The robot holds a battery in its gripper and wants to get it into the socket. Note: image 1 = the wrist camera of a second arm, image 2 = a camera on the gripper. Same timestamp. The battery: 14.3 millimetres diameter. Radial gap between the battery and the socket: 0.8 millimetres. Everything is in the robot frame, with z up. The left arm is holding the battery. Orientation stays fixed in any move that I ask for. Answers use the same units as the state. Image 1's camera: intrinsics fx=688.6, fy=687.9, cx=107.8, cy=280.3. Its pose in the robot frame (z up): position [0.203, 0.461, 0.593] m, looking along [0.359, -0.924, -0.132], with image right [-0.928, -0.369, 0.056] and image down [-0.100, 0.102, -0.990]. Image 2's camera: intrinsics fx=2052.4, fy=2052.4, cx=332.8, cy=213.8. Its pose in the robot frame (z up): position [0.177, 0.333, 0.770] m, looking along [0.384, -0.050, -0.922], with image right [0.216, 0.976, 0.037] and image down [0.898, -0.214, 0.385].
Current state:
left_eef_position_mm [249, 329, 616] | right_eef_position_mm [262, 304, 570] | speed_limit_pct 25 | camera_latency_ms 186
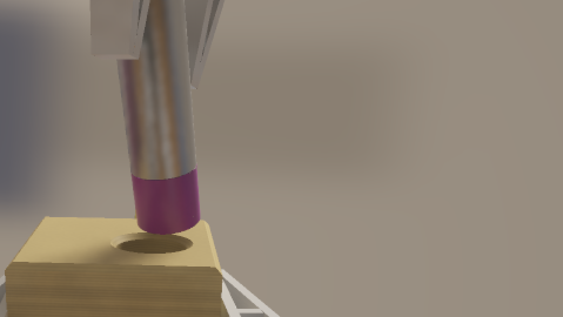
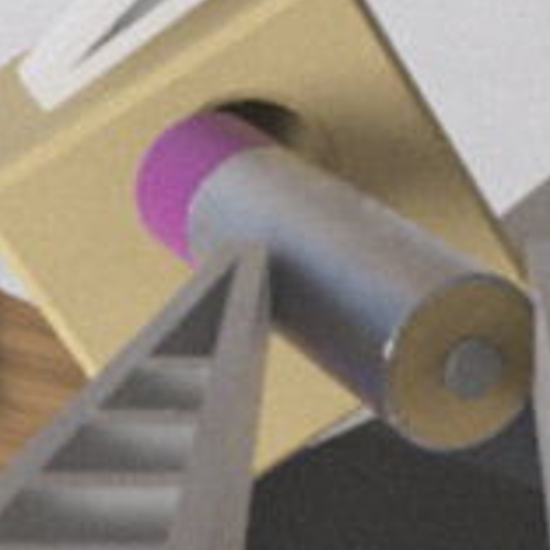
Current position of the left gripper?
[249, 329, 616]

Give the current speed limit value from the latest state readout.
25%

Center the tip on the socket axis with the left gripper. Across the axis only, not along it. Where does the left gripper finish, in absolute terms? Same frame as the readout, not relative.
[251, 334, 615]
